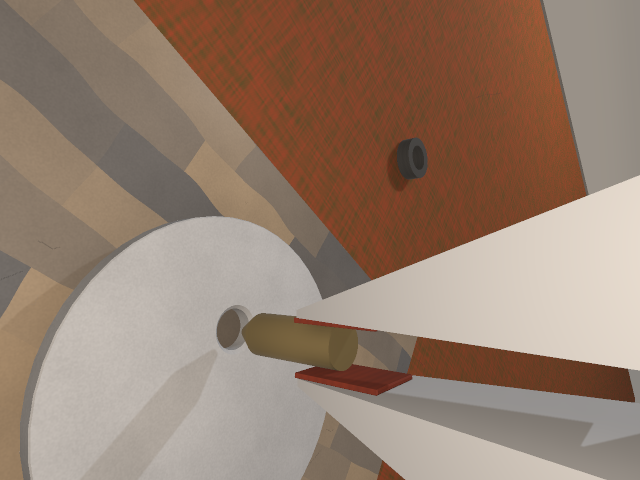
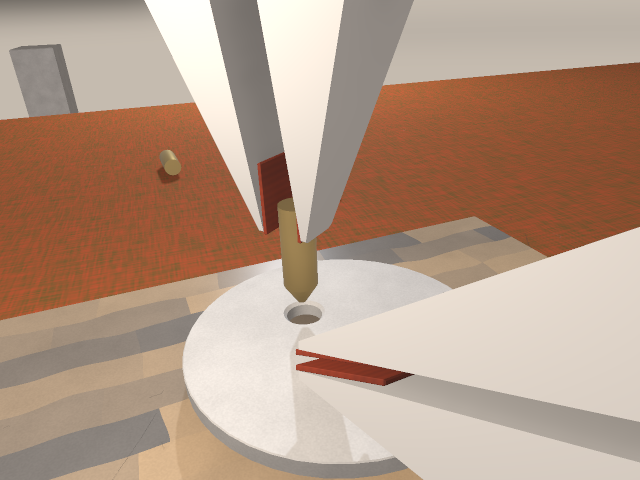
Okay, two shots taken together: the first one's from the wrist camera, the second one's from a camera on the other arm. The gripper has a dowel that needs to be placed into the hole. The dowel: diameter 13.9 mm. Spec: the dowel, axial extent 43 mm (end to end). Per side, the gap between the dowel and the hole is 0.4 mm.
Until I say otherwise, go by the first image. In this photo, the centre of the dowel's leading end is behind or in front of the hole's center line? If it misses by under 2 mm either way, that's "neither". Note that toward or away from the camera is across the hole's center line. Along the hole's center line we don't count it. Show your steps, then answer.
The first image: tip at (245, 331), hole at (235, 329)
The second image: tip at (302, 300), hole at (304, 312)
Let g be the gap along the axis, d the offset away from the first image's camera, and s the offset downward in the first image
s ≈ 0.3 mm
In the first image it looks 3.3 mm out along the axis: 0.64 g + 0.77 d = 3.3
In the second image it looks -0.7 mm across the axis (right is positive): 0.76 d + 0.65 s = -0.7
Solving: g = 6.6 mm, d = -1.2 mm
So: neither
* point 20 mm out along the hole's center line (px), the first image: (274, 335)
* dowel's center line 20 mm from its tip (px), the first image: (286, 337)
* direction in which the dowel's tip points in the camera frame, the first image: [-0.76, 0.04, 0.64]
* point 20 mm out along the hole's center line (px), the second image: (301, 270)
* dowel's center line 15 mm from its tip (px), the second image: (300, 268)
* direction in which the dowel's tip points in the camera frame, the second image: [0.03, 0.89, 0.45]
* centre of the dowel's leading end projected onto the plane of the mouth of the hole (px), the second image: (302, 313)
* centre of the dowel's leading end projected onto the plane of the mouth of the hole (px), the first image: (233, 329)
